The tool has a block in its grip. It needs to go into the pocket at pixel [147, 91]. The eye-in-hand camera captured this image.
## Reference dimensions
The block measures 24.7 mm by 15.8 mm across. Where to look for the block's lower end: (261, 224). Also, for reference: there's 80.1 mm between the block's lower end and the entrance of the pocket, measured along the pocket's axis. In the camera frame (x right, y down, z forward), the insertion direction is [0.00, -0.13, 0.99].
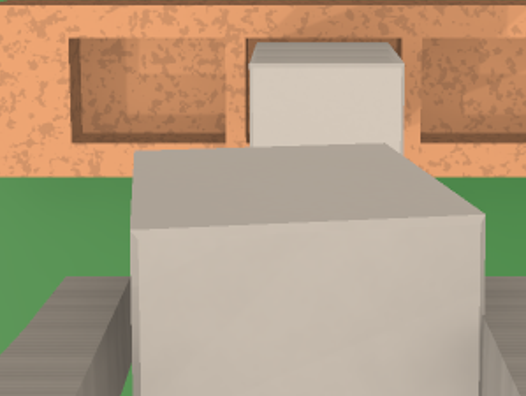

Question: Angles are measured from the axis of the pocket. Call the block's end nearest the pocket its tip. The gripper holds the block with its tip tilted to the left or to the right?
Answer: The tip is tilted to the left.
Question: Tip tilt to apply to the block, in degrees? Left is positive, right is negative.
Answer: -9°
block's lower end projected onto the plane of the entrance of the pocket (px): (278, 90)
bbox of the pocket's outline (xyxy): [68, 38, 226, 143]
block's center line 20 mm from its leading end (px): (292, 289)
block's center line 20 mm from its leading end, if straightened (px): (252, 301)
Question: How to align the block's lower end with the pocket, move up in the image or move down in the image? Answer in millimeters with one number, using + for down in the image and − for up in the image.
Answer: 0
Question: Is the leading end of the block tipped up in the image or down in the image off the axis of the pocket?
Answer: down
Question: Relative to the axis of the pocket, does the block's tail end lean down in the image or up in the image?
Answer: up
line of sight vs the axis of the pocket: 13°
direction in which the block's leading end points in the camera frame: [-0.16, -0.08, 0.98]
